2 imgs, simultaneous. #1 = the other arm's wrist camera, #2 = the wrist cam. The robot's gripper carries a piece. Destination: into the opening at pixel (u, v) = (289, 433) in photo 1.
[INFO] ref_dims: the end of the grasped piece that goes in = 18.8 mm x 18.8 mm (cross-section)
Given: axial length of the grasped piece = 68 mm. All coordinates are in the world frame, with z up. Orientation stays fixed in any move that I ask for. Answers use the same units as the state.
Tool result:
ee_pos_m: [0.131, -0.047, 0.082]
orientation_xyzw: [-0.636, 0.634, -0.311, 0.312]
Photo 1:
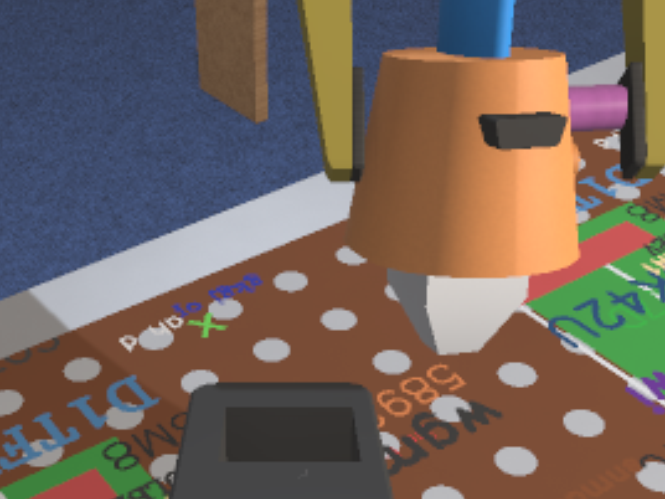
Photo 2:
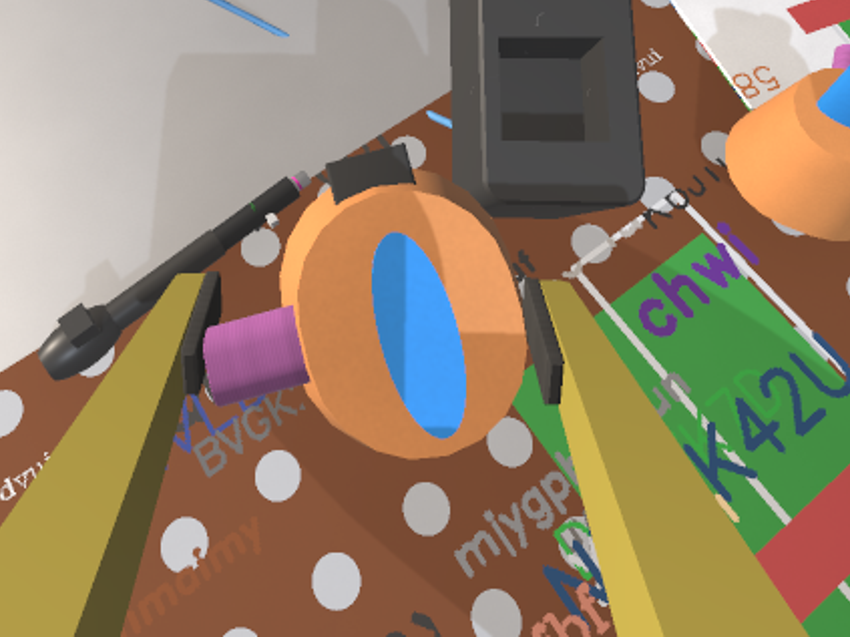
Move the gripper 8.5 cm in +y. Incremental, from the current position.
[0.000, 0.085, 0.000]
